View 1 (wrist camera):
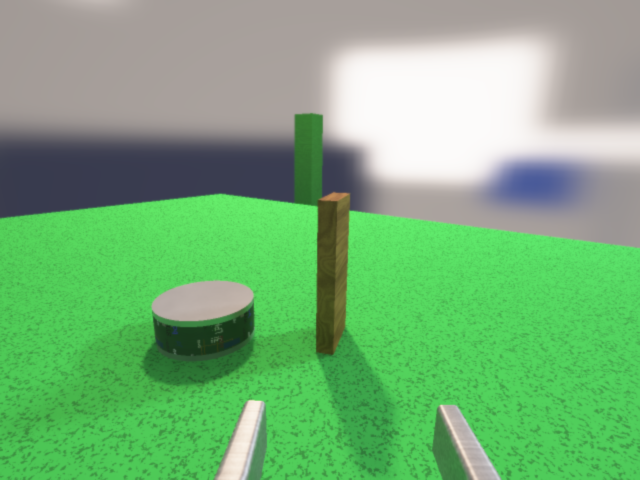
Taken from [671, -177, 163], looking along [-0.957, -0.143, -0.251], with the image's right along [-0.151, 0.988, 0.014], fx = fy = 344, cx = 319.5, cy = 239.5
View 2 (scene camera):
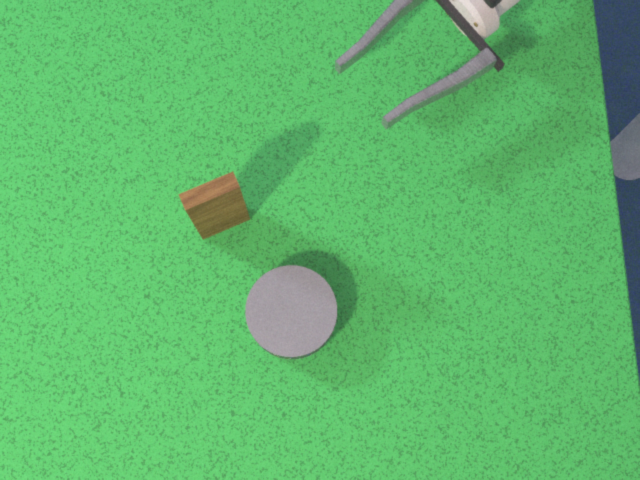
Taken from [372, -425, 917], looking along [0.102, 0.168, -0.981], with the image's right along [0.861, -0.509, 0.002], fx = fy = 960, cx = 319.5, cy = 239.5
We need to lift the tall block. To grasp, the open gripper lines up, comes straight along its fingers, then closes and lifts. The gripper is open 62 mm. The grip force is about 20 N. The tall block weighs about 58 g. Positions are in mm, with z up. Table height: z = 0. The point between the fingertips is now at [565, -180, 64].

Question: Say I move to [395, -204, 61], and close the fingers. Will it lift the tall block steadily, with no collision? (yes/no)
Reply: yes
